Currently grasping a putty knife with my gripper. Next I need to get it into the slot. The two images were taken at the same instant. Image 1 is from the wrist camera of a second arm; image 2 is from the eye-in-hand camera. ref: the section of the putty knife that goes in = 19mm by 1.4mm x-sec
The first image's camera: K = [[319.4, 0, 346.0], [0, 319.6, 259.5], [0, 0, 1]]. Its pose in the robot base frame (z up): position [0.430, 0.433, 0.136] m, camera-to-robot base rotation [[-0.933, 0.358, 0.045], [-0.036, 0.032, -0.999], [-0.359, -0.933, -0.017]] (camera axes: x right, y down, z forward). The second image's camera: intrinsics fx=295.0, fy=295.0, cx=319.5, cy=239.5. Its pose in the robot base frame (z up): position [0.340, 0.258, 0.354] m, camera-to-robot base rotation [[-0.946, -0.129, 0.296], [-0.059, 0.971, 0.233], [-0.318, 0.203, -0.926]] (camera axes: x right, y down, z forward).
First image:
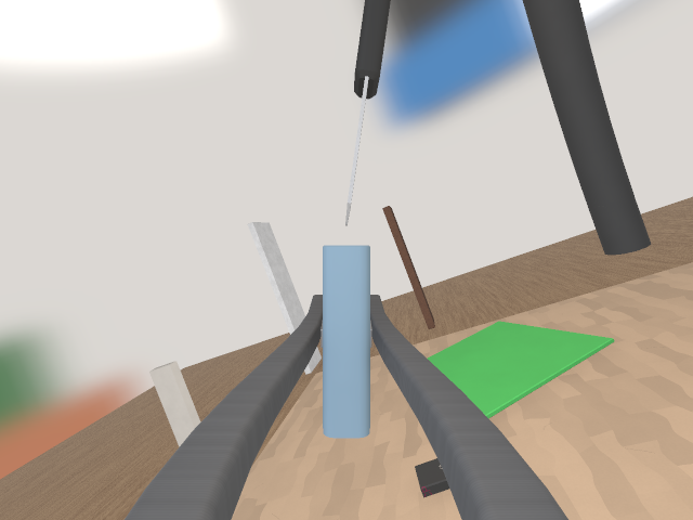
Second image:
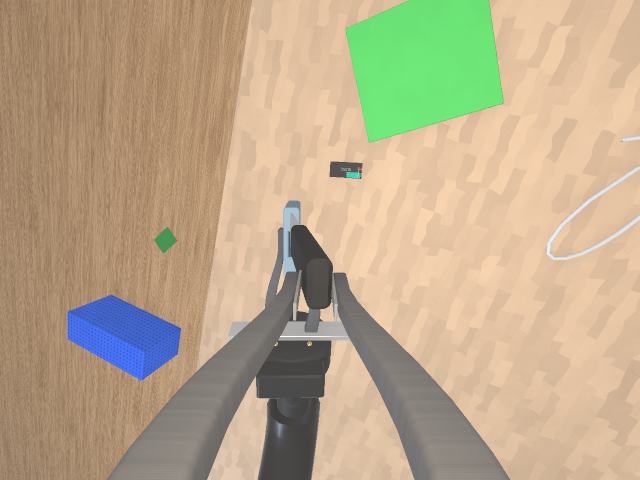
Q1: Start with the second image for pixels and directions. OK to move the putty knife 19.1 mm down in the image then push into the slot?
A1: No. Swing the putty knife's back end 8° left, pivoting on its tip. Then make that move, and slide it straight in.
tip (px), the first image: (346, 225)
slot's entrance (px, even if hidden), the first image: (346, 246)
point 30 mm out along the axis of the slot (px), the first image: (346, 161)
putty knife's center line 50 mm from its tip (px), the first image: (363, 104)
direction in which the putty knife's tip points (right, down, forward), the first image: [-0.14, 0.99, 0.03]
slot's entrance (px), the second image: (291, 244)
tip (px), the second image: (290, 223)
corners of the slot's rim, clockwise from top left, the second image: (288, 231), (293, 231), (293, 257), (288, 257)
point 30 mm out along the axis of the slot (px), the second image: (289, 255)
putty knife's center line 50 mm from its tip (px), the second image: (297, 238)
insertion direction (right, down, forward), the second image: [-0.04, -0.24, 0.97]
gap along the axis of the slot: 8.9 mm
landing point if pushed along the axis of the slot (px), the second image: (291, 221)
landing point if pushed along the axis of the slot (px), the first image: (346, 246)
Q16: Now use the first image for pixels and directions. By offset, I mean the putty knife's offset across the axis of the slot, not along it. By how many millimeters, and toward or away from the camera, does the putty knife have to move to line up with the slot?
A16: 19.1 mm toward the camera.
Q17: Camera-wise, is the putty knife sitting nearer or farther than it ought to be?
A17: farther
